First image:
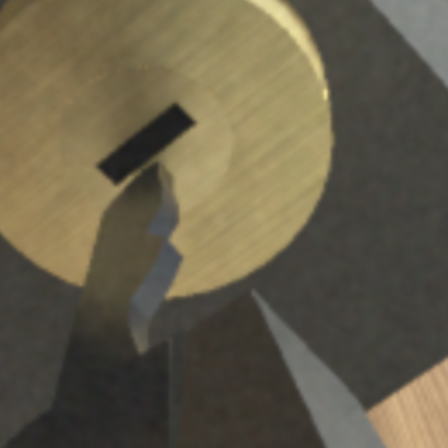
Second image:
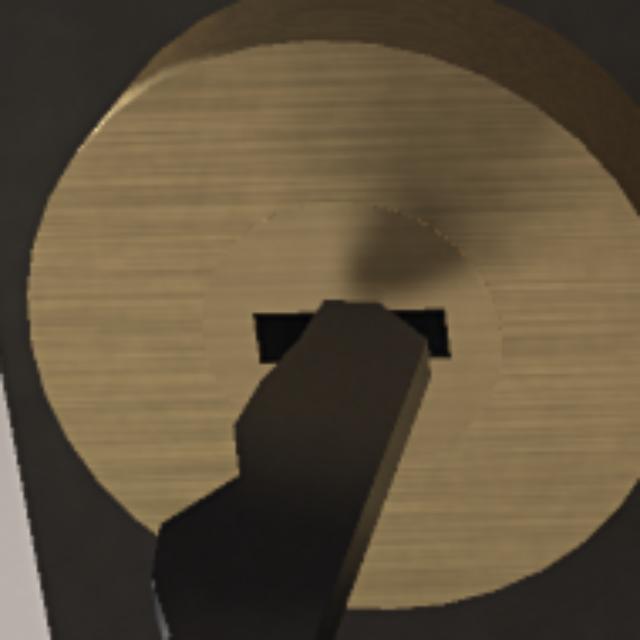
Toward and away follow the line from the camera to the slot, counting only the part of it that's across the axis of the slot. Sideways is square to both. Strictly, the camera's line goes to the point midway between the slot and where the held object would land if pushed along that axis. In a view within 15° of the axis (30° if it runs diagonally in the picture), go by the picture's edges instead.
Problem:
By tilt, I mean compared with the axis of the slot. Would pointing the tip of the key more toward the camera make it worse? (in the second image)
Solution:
Yes
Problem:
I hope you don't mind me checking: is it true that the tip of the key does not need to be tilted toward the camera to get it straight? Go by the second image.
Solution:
Yes
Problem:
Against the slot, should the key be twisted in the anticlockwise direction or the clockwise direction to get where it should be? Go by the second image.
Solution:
anticlockwise
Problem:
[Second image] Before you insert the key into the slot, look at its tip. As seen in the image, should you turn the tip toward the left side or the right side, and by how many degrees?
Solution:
The right side, 2 degrees
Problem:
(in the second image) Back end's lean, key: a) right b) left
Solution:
a
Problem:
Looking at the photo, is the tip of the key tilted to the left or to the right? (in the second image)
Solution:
To the left.
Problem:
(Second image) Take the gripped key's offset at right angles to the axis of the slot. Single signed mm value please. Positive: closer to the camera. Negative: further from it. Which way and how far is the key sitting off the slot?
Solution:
2.2
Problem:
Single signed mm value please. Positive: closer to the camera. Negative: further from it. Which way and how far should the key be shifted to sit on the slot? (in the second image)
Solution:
-2.2
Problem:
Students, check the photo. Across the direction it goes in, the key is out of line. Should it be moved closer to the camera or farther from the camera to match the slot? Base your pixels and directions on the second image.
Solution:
Farther
